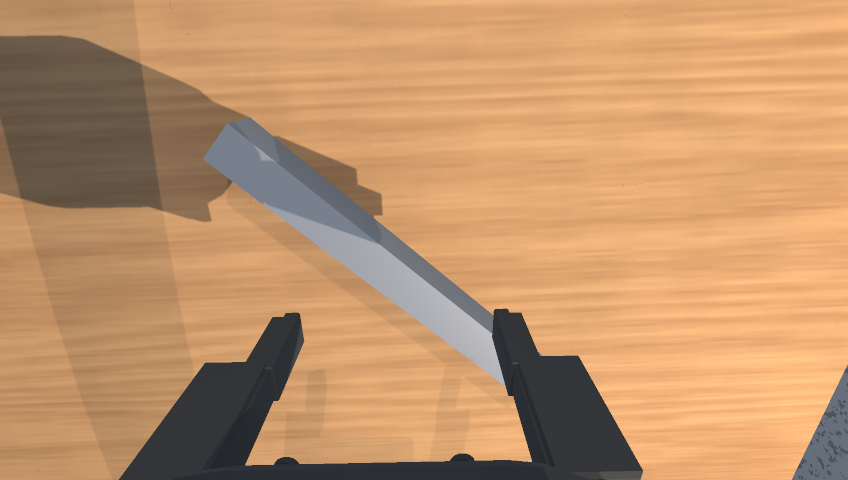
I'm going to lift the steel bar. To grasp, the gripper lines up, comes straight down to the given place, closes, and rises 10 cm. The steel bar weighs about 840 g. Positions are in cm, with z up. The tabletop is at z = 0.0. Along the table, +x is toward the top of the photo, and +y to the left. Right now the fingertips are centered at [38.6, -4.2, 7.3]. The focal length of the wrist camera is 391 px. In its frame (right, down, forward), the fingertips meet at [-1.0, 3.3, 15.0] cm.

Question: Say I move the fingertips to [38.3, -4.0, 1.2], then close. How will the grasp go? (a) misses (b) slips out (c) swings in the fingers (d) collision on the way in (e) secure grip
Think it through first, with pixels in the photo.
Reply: Open fingertips: [331, 263] and [469, 260]
Their height above the table: 1.2 cm
Way in: clear.
The fingers overlap it by 1.2 cm from their tips.
Width at the pads: 4.1 cm
Once gripped, the pads press on it about 30° from head-on.
Weight: about 840 g
Center of mass: [401, 273], 1.0 cm horizontally from the middle of where it's gripped
That's more twist than the pads can resist.
Answer: c

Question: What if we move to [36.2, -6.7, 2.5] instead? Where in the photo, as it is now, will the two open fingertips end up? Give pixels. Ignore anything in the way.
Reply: [381, 310] and [521, 307]

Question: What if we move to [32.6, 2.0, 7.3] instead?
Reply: [179, 441] and [344, 438]
